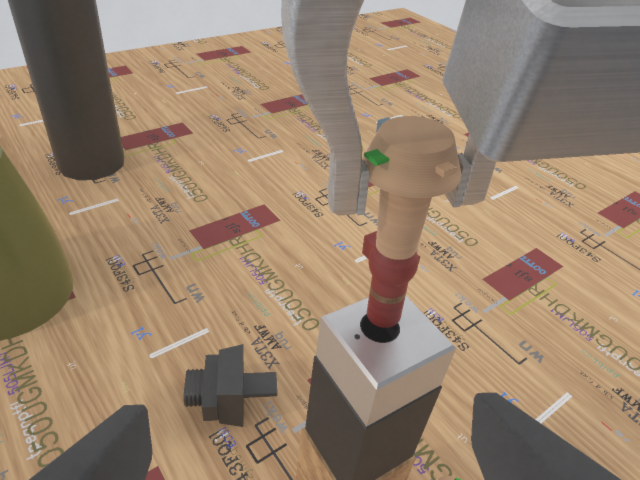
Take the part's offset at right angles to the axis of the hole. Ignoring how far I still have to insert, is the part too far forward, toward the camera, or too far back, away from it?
It's too far back.

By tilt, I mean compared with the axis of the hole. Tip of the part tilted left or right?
Right

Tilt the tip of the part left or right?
Left

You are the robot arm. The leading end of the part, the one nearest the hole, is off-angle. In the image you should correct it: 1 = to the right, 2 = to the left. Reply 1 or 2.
2
